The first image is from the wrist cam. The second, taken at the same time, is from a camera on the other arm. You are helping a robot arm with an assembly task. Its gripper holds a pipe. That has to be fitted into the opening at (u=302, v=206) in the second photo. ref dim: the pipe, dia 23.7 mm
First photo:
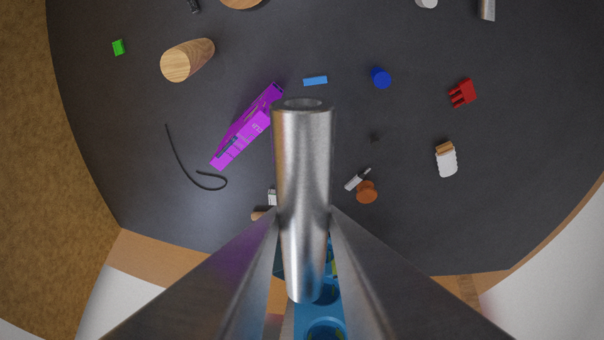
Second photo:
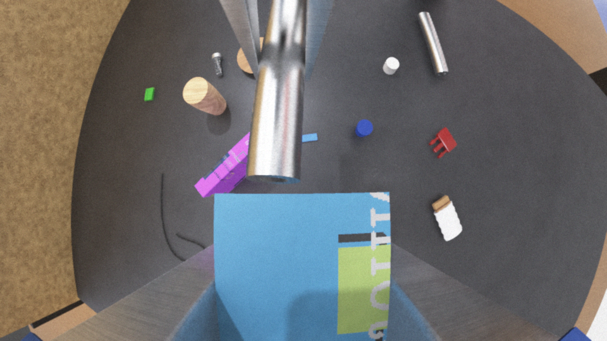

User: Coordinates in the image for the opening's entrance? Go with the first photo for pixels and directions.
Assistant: [323, 288]

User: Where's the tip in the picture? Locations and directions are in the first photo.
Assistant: [304, 288]

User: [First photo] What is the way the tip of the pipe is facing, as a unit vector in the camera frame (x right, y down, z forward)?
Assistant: [0.01, 0.86, 0.51]

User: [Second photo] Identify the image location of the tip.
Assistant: [272, 179]

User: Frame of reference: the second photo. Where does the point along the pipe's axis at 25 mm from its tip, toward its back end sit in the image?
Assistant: [276, 125]

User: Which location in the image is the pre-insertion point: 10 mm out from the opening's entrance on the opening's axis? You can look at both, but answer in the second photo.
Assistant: [302, 183]

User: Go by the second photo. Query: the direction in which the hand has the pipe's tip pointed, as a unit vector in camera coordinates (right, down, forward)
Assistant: [-0.04, 0.98, -0.20]

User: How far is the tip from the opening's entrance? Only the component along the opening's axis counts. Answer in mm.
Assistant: 10.9 mm

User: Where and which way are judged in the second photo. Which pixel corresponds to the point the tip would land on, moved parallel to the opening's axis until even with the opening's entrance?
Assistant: [272, 205]

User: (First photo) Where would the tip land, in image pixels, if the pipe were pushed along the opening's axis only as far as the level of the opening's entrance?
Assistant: [305, 296]

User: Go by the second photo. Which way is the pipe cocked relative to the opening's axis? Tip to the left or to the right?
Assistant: Left

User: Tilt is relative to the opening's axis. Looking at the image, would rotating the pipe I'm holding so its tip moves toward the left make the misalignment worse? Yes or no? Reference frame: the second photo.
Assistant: Yes

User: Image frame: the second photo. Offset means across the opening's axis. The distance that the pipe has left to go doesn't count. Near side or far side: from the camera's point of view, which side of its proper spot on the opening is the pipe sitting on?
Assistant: Near side

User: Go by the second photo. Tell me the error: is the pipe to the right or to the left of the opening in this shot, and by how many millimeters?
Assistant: To the left, 12.8 millimeters
